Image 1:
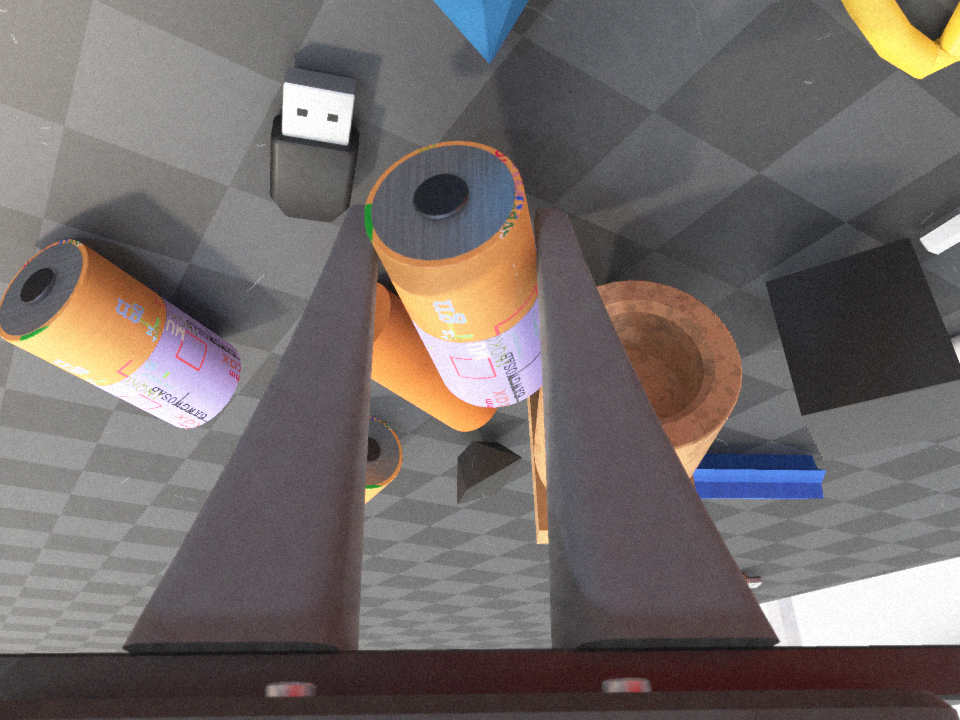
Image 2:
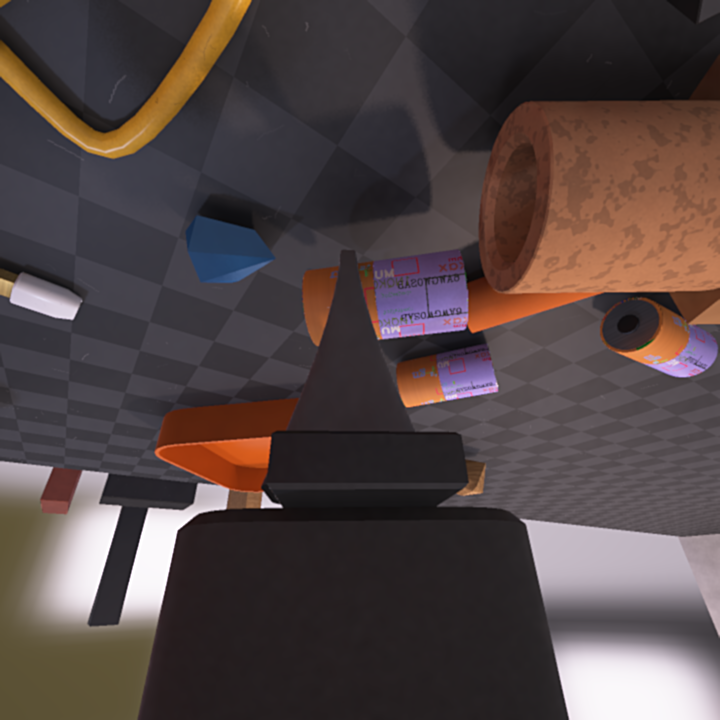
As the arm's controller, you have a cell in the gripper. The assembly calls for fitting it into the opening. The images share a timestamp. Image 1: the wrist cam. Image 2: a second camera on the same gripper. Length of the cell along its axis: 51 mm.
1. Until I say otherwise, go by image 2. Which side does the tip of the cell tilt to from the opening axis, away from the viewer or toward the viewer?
toward
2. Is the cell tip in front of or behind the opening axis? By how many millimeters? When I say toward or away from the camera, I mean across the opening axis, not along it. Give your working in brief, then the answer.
Image 2: tip at (461, 289), opening at (506, 206)
Image 1: tip at (496, 353), opening at (642, 359)
Let g be the gap along the axis, d the offset away from image 2's camera, and s the offset downward in image 2
s ≈ 22.8 mm
In image 2 it looks 10.6 mm out along the axis: 0.93 g + 0.36 d - 0.04 s = 10.6
In image 1 it looks -29.5 mm across the axis (right is positive): -0.92 d - 0.39 s = -29.5
Solving: g = 3.7 mm, d = 22.4 mm
So: 22.4 mm behind
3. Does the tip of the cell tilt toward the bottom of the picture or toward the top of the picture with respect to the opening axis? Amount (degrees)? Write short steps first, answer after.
Tip at (461, 289)
50 mm back along its center line: (312, 308)
If it were straight, that would be at (307, 291)
The difference has a component of 18.9 px toward the bottom of the picture
At about 3.01 px/mm, that's 18.9 / 3.01 = 6.3 mm
Its rear end leans asin(6.3 / 50) = 7° that way, so its tip points toward the top of the picture
So: 7° up
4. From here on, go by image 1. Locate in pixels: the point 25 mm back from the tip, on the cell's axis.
(473, 288)
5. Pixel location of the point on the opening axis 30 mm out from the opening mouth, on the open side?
(669, 279)
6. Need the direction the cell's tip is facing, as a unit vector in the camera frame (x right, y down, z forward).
[0.19, 0.48, 0.86]
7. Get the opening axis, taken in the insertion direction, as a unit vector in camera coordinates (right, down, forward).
[0.02, 0.50, 0.87]
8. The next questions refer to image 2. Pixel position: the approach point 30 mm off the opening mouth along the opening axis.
(387, 207)
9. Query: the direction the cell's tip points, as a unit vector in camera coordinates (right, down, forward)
[0.99, -0.10, -0.13]
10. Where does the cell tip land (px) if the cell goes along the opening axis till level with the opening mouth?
(472, 289)
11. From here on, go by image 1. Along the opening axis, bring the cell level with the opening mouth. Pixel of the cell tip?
(496, 362)
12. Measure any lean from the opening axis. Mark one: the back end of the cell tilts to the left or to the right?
left
